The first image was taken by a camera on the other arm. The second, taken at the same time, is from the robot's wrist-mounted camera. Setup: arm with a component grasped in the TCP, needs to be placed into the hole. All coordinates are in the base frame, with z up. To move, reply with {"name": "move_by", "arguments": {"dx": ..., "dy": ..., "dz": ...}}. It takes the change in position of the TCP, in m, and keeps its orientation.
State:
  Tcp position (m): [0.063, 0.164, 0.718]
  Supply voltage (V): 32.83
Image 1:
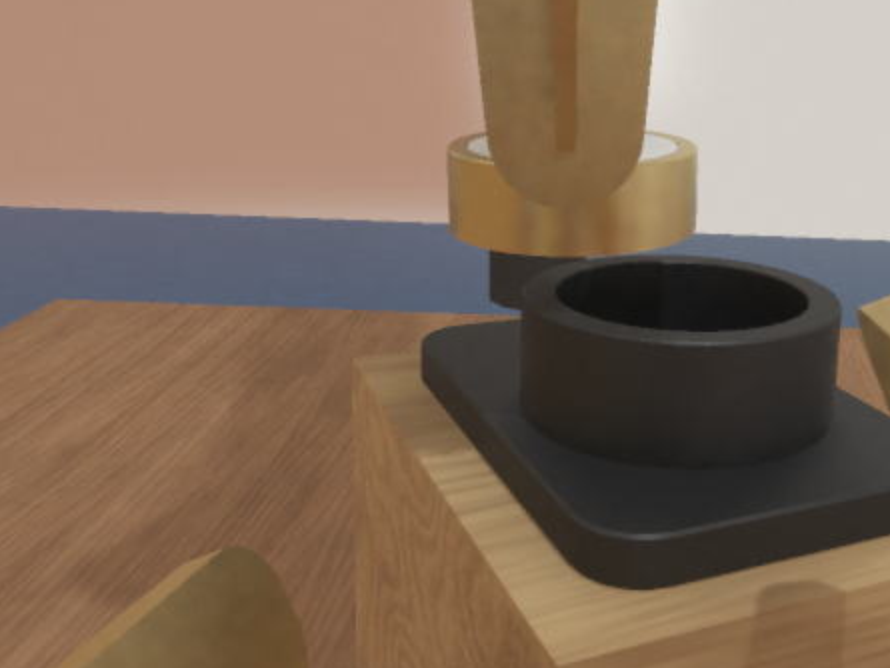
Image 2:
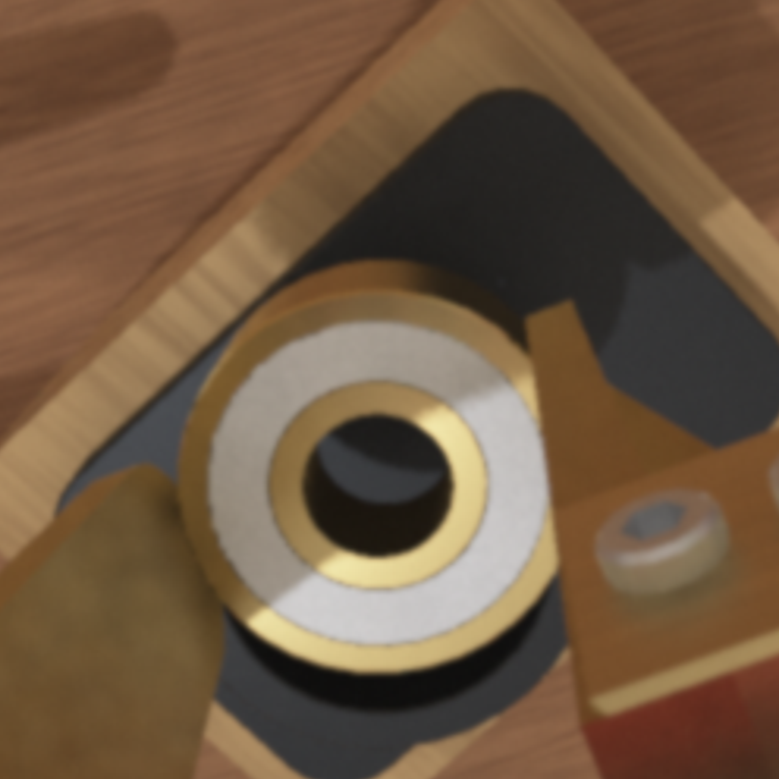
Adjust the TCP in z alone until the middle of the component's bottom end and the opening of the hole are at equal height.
{"name": "move_by", "arguments": {"dx": 0.000, "dy": 0.000, "dz": -0.010}}
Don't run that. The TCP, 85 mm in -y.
{"name": "move_by", "arguments": {"dx": 0.000, "dy": -0.085, "dz": 0.000}}
